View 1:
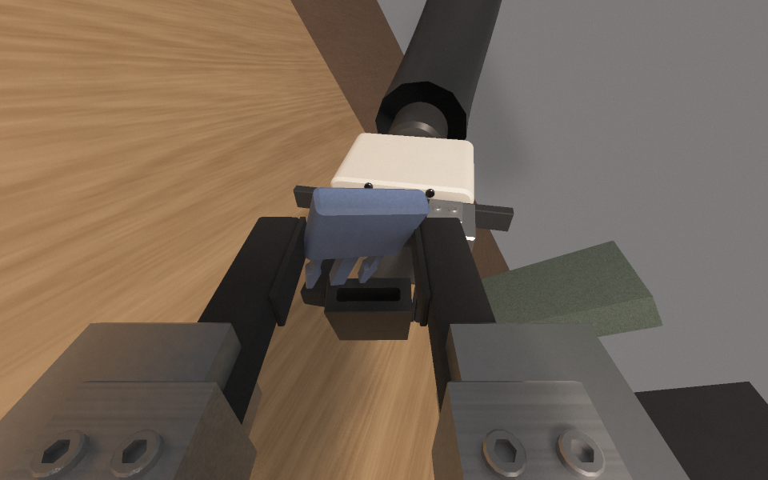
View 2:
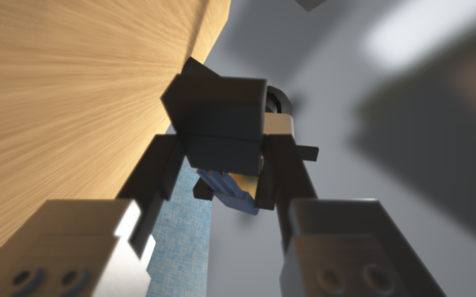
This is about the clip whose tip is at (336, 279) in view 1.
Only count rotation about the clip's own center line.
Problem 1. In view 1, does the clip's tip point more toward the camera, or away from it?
Away
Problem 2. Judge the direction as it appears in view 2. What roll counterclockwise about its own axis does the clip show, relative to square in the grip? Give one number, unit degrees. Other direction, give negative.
-13
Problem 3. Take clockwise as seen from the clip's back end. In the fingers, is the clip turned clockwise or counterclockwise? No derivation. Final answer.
Counterclockwise
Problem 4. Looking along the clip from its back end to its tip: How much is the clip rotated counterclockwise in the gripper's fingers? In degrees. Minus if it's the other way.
+13
